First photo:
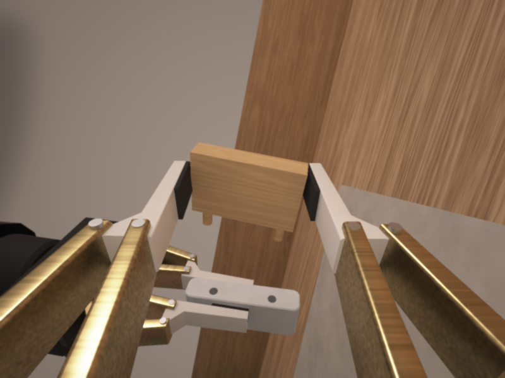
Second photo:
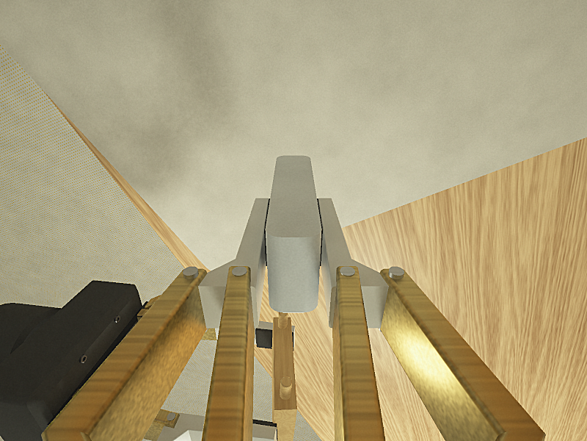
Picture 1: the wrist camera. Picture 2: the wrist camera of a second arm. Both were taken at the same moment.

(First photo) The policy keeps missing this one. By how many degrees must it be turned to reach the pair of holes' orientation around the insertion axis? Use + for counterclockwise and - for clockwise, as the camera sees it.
3.7°
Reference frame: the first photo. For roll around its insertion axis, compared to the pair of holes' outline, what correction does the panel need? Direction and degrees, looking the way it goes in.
Counterclockwise 3.7°
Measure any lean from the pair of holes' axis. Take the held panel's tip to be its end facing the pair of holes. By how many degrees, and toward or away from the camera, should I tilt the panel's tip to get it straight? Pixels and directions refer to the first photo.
4.4 degrees, toward the camera.
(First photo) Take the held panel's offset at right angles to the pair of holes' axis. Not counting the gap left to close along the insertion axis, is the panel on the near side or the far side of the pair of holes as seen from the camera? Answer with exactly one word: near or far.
near
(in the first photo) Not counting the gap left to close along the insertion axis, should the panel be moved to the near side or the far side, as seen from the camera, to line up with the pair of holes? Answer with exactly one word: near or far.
far
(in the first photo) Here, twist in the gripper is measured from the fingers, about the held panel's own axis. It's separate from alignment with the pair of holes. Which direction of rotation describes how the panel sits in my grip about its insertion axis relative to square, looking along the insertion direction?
Clockwise
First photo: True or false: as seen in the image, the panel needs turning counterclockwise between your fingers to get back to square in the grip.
True
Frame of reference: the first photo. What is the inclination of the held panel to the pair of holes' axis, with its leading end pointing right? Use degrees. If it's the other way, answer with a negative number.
-4.4
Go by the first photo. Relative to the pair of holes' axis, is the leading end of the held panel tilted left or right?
Left
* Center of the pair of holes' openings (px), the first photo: (242, 294)
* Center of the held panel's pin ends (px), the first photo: (241, 230)
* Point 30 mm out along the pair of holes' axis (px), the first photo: (242, 267)
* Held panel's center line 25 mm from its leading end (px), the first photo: (245, 200)
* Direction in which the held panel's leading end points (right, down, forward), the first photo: [-0.10, 0.81, 0.58]
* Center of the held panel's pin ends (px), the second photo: (284, 343)
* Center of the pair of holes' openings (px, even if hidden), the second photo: (289, 246)
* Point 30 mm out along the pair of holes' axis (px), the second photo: (289, 294)
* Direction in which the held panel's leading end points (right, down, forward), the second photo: [0.06, -0.84, -0.54]
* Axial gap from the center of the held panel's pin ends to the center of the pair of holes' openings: 6.69 cm
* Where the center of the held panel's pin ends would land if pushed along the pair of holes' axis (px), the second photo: (282, 246)
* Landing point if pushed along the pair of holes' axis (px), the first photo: (241, 298)
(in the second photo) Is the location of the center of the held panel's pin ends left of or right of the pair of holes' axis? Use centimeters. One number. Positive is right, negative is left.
-0.32
